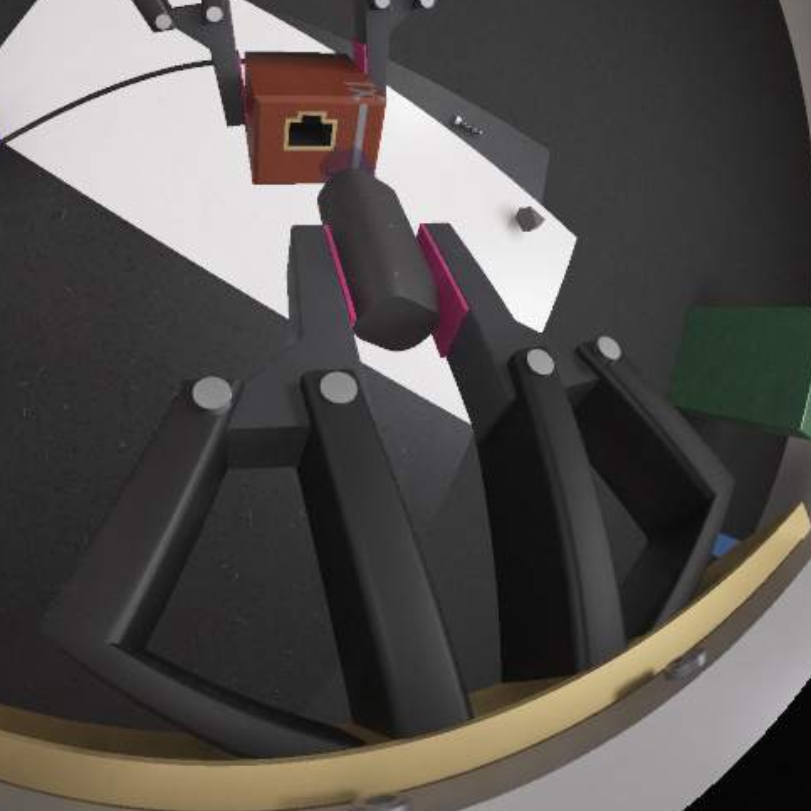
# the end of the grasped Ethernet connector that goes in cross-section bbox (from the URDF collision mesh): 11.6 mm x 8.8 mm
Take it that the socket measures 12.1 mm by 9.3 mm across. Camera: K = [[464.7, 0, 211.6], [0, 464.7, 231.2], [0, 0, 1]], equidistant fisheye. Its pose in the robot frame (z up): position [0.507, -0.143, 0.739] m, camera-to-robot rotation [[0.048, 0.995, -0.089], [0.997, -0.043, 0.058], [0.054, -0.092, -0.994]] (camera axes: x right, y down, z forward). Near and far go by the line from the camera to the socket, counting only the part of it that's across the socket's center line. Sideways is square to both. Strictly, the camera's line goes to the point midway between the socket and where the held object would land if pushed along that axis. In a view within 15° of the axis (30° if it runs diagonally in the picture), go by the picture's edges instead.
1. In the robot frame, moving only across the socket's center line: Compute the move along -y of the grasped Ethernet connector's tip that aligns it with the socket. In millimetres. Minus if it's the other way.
+5.5
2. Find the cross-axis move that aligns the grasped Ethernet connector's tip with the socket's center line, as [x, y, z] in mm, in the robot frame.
[-0.1, -5.5, -0.5]
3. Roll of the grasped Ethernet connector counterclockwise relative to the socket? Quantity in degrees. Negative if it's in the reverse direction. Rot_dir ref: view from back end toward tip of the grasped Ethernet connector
-29.4
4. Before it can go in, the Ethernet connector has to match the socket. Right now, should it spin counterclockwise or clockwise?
counterclockwise
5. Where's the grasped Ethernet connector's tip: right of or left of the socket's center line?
right
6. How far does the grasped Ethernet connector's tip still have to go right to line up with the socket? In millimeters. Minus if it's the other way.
-5.0
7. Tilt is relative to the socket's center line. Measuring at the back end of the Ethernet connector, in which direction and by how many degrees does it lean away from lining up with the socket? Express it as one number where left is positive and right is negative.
+2.9°
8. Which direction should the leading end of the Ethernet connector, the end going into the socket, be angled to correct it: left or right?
left
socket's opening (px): (310, 134)
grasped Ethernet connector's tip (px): (345, 165)
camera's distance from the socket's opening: 12.9 cm
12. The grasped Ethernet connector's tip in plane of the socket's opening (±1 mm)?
no
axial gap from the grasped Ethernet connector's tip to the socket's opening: 17.8 mm
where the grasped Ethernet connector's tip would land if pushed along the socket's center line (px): (329, 134)
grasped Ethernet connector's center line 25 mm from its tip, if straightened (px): (373, 226)
